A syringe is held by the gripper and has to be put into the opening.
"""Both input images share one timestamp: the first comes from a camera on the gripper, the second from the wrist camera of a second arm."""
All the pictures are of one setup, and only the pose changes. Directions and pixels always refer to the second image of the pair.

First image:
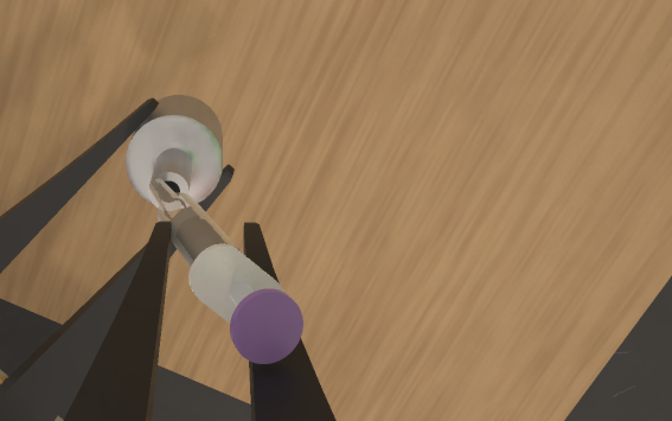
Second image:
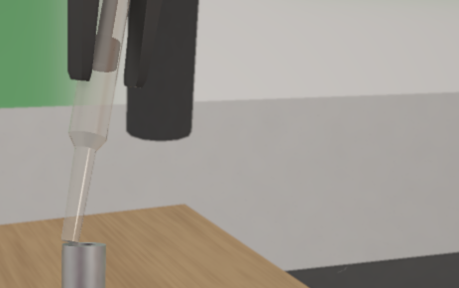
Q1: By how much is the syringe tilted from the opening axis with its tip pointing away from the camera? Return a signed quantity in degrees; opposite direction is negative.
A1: -12.3
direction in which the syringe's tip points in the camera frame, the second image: [-0.16, 0.98, -0.14]
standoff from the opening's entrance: 0.7 mm

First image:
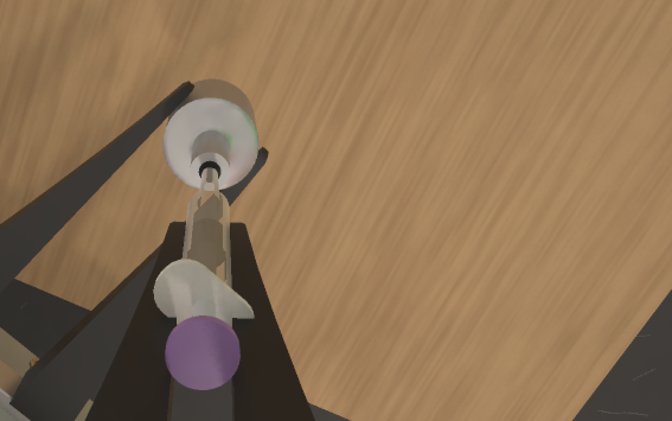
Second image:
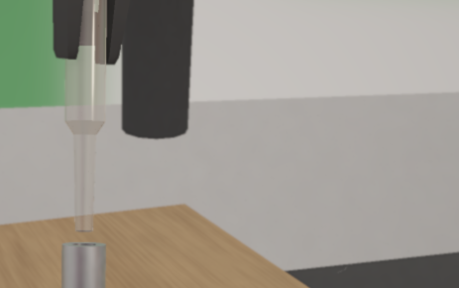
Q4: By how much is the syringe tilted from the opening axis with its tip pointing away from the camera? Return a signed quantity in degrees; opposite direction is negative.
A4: 0.0
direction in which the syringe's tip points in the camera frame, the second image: [-0.01, 1.00, 0.08]
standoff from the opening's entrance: 3.1 mm
